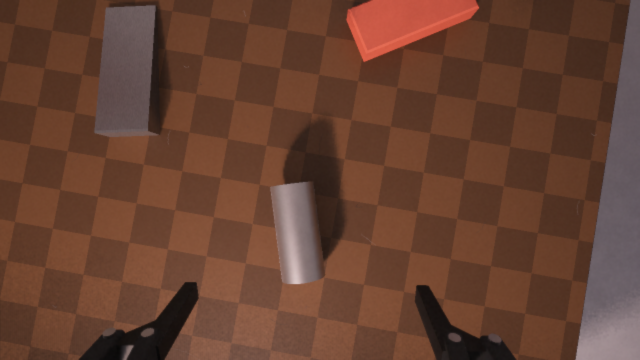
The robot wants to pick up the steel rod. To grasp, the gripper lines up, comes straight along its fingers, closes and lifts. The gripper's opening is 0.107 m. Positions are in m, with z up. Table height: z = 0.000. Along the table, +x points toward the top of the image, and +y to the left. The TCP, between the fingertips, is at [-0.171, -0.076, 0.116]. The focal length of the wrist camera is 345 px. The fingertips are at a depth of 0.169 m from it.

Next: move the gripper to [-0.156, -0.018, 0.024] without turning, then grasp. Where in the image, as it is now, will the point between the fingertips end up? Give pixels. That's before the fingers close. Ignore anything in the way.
[237, 236]

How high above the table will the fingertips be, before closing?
0.024 m

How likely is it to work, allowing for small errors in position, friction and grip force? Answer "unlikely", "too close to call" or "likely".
unlikely

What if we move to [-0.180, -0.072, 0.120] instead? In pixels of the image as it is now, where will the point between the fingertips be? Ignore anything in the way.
[295, 314]

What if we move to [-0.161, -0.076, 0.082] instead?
[308, 259]

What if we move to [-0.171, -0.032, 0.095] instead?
[229, 280]

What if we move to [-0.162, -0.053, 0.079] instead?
[270, 258]

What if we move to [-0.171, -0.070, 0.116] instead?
[293, 292]

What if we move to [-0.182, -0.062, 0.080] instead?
[286, 294]

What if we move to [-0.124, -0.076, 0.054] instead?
[311, 194]

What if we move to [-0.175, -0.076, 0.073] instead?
[310, 278]
